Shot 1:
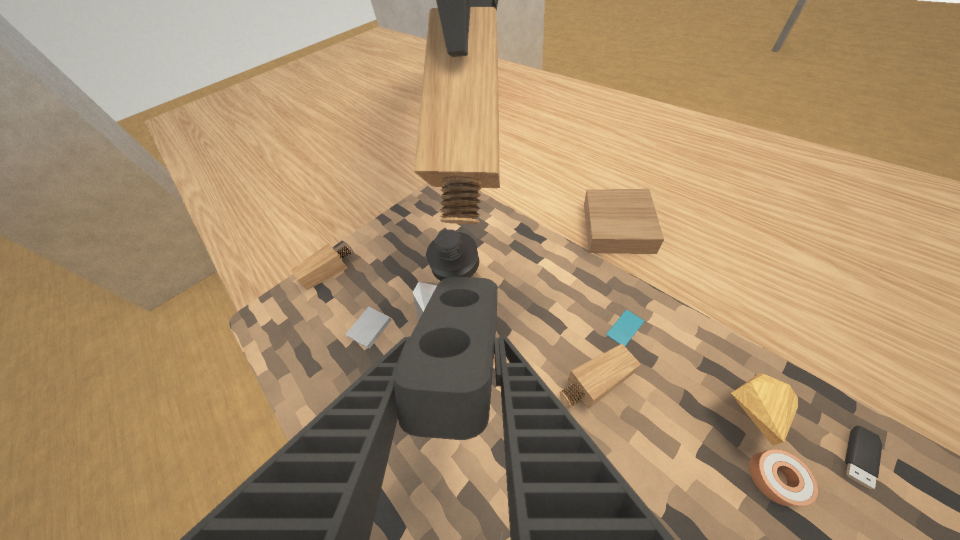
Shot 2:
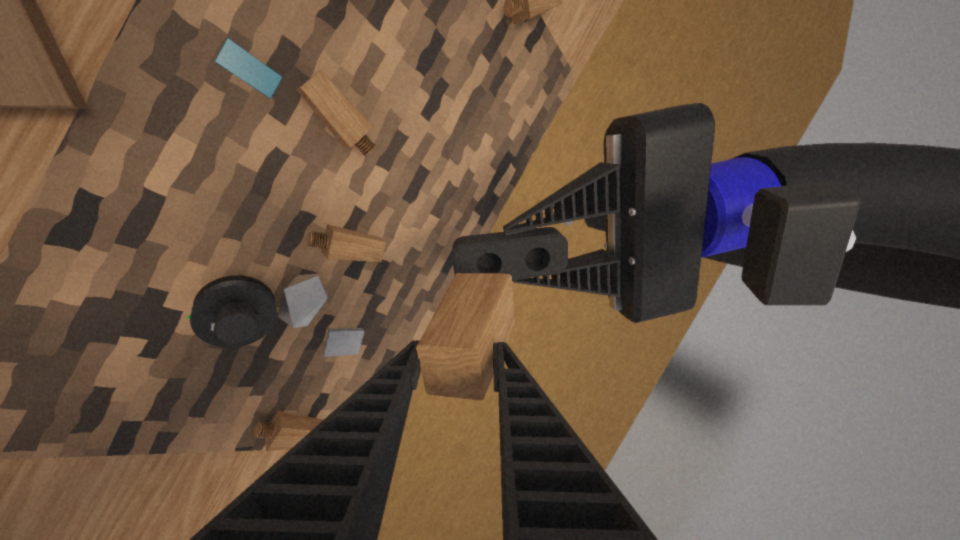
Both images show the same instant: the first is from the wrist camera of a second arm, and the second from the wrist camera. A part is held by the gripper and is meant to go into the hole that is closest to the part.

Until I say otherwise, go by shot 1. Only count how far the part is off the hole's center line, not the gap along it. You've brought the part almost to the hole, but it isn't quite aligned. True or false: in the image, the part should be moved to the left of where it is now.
True
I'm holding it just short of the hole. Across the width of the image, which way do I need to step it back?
To the left.
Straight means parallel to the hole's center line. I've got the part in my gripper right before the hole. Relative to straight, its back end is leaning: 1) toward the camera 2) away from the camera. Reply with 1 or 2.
2
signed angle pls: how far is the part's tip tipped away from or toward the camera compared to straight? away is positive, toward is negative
-17°
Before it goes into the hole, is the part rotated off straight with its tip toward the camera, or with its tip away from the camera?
It's rotated with its tip toward the camera.
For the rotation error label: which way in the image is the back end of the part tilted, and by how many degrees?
Right, 3°
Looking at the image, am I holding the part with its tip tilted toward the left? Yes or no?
Yes
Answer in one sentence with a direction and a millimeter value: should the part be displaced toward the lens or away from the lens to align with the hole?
It should be displaced 1.8 mm toward the lens.
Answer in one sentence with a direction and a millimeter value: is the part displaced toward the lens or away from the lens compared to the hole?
It is displaced 1.8 mm away from the lens.
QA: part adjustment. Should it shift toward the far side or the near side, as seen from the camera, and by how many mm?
Near side, 1.8 mm
